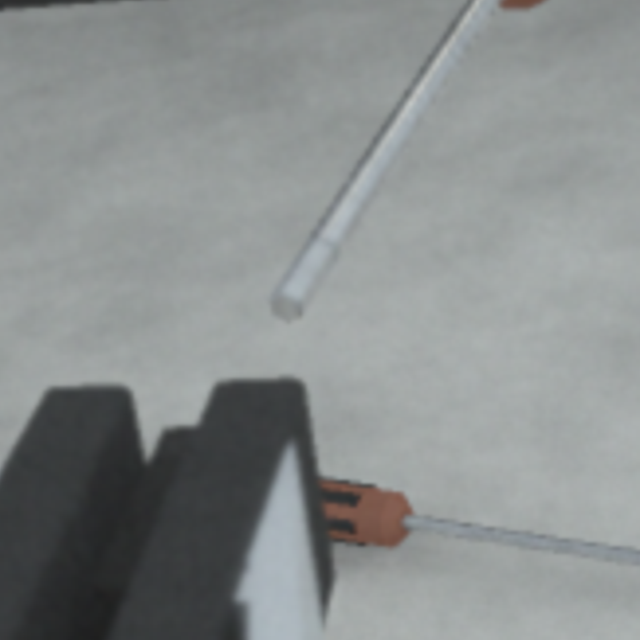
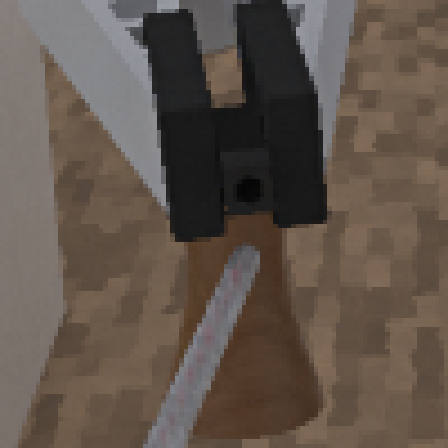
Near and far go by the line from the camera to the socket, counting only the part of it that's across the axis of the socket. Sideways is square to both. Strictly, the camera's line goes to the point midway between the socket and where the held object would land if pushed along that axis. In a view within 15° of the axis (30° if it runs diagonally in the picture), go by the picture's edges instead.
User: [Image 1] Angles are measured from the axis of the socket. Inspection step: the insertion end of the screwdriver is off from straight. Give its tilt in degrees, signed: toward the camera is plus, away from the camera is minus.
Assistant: -13°

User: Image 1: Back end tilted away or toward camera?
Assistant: toward

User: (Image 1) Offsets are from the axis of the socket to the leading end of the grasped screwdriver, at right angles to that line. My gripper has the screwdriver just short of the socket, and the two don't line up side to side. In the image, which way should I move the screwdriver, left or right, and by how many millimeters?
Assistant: Left, 1.4 mm

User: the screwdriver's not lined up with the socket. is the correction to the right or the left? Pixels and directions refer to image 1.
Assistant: to the left

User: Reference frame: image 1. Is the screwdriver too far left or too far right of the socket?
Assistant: right

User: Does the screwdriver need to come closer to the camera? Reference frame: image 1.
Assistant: No.

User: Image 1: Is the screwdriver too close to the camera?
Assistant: Yes.

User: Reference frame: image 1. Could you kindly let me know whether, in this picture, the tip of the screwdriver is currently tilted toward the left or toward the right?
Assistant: The tip is tilted toward the left.
